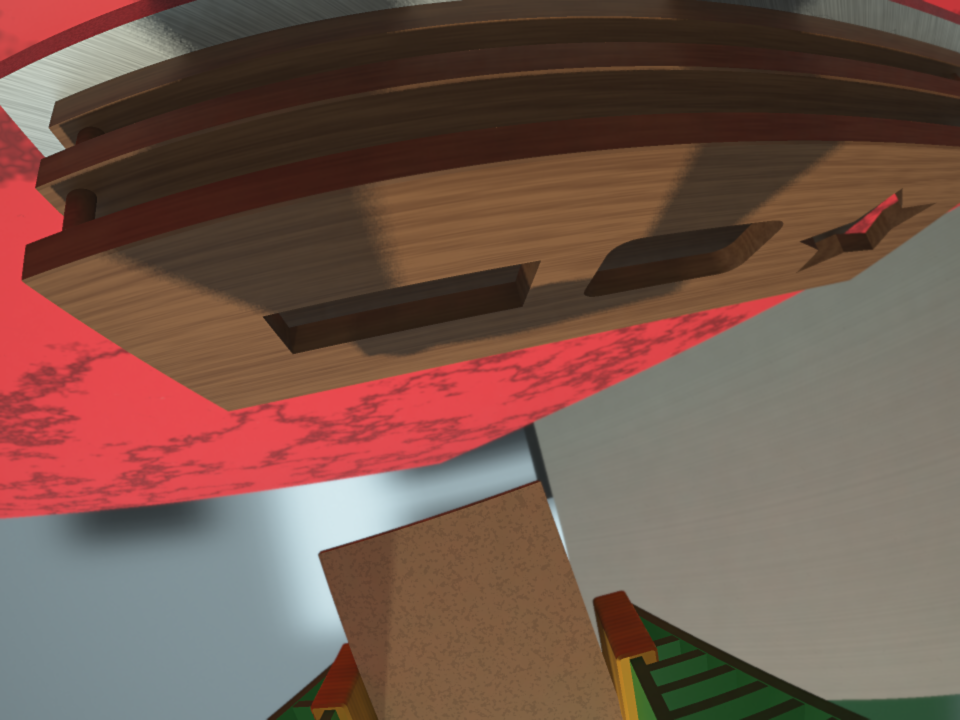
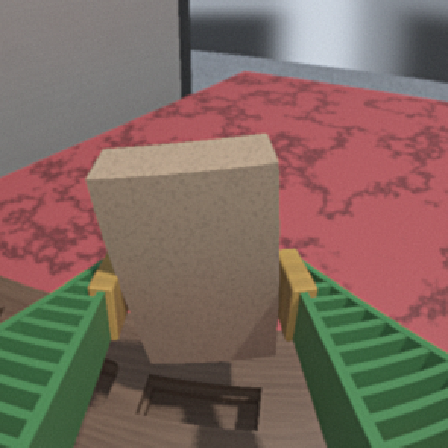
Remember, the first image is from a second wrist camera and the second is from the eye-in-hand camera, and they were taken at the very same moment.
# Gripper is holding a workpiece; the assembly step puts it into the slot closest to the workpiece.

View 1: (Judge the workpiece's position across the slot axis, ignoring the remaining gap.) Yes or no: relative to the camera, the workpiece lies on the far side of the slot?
Yes

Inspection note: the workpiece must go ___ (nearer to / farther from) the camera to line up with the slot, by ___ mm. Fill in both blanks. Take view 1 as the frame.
Nearer to, 8.6 mm

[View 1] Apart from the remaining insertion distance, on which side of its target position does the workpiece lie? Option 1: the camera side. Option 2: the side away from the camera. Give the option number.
2

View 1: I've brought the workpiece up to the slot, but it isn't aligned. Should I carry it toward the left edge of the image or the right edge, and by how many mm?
The right edge, 3.5 mm

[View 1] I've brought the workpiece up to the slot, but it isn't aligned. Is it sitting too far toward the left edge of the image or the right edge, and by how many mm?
The left edge, 3.5 mm

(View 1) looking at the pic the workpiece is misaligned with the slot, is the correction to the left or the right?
to the right

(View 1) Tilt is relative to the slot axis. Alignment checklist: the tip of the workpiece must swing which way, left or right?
right
